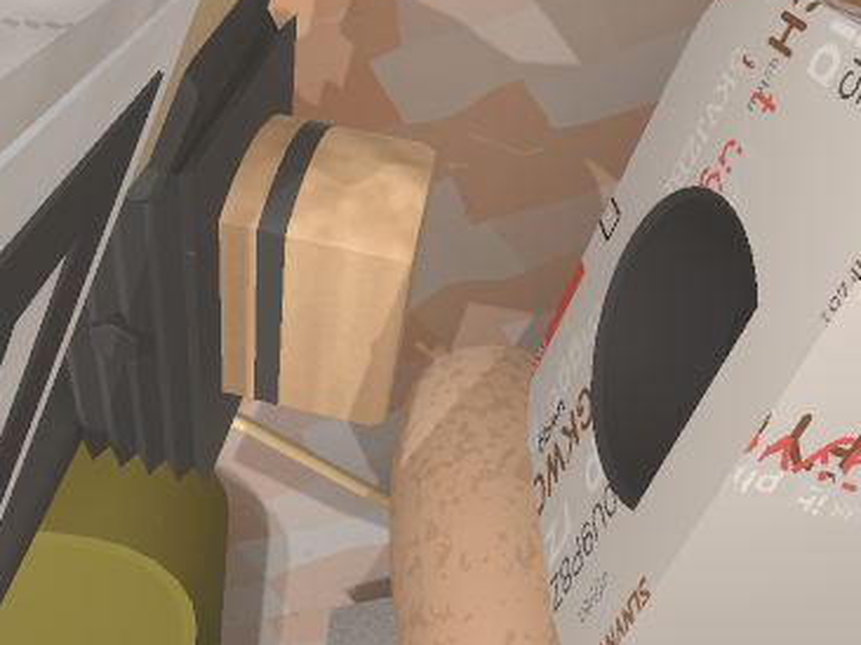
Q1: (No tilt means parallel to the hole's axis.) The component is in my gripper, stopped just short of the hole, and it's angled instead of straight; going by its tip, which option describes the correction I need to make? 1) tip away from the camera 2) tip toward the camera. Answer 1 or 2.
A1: 1
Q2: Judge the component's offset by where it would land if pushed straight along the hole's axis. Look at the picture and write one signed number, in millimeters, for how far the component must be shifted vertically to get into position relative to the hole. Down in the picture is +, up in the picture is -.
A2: -2.4 mm
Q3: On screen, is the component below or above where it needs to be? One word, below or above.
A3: below
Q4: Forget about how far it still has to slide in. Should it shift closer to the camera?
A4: No
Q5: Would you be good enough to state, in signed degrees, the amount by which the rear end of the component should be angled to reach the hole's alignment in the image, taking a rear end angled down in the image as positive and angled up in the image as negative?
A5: -4.6°
